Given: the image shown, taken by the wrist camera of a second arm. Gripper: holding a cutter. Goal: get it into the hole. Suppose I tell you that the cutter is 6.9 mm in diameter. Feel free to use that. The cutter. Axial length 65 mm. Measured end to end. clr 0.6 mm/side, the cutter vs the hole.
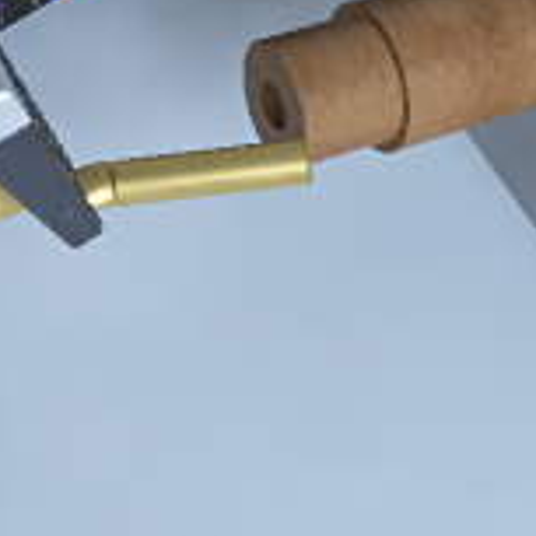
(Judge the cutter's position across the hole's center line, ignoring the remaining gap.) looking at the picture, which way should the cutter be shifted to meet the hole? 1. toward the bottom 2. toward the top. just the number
2
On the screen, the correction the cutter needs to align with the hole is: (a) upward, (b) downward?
(a) upward
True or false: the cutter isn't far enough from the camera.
True
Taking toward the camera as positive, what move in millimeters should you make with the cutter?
-17.4 mm
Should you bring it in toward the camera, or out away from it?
Out away from it
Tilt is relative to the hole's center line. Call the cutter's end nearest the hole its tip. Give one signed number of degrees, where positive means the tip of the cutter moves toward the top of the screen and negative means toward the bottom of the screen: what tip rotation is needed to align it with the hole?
10
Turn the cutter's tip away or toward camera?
away
